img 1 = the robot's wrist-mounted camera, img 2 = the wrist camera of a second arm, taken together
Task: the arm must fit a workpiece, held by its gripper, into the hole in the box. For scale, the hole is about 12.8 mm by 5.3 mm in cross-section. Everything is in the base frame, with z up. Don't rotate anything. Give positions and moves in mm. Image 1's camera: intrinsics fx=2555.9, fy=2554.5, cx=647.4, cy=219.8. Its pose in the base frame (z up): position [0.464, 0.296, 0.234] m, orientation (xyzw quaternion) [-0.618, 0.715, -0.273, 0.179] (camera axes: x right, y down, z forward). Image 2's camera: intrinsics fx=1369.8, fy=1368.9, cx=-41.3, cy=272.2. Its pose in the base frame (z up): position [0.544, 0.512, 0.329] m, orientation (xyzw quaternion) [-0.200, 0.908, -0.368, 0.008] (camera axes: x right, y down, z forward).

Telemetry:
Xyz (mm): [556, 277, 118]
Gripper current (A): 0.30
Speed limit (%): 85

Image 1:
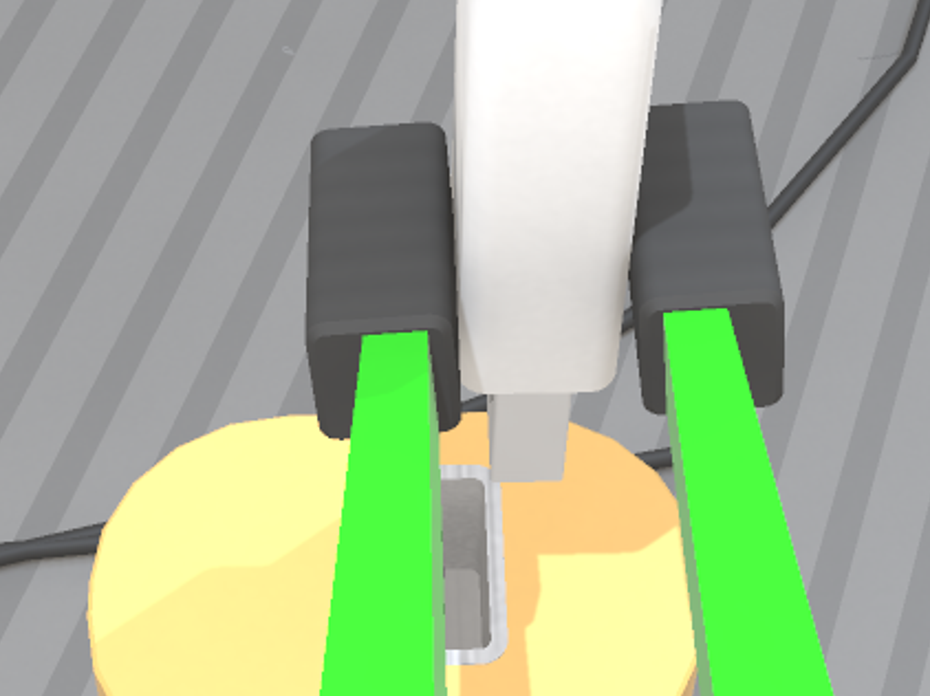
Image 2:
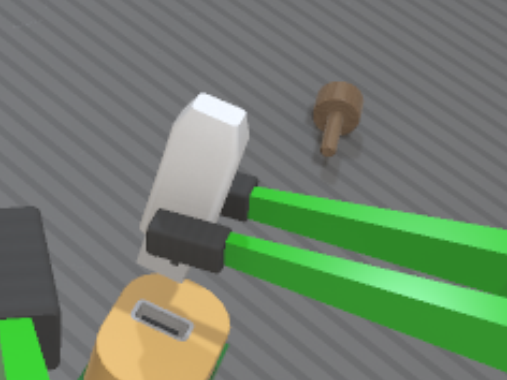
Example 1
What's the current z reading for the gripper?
118 mm
